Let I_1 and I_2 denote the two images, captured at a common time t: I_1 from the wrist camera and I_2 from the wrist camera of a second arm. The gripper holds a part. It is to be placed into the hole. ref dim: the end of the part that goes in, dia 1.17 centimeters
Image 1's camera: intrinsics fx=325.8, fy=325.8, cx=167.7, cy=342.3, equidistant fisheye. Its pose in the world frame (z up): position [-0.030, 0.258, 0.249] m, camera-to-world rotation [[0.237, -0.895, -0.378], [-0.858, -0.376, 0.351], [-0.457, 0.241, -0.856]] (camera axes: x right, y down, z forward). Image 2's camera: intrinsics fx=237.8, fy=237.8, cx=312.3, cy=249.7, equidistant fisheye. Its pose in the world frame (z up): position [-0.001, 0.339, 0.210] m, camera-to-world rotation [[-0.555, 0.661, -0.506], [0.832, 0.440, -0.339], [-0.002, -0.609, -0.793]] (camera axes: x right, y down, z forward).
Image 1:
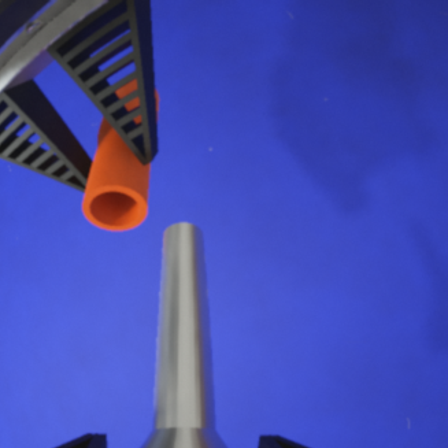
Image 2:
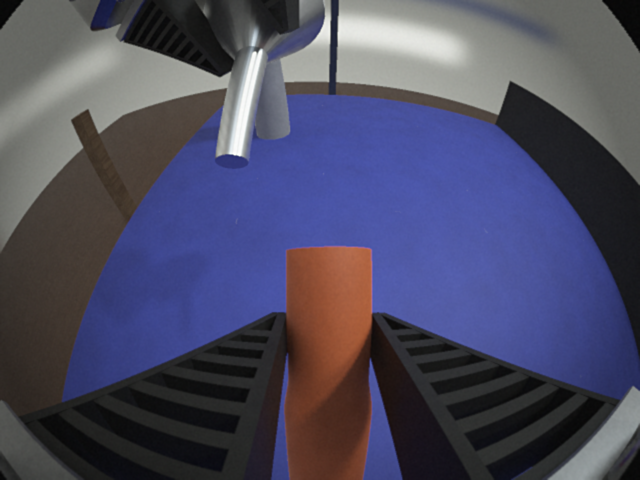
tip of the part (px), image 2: (231, 161)
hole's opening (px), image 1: (114, 209)

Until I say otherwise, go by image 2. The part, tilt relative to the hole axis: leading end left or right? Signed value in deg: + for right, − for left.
-1
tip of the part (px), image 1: (183, 235)
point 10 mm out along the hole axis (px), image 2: (328, 210)
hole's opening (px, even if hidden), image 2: (328, 250)
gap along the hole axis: 24.0 mm
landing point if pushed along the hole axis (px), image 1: (181, 172)
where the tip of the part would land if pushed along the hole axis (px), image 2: (225, 250)
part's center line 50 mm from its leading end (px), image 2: (253, 48)
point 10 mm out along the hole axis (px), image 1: (111, 233)

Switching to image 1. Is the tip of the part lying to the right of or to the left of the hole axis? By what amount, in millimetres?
right, 19.0 mm
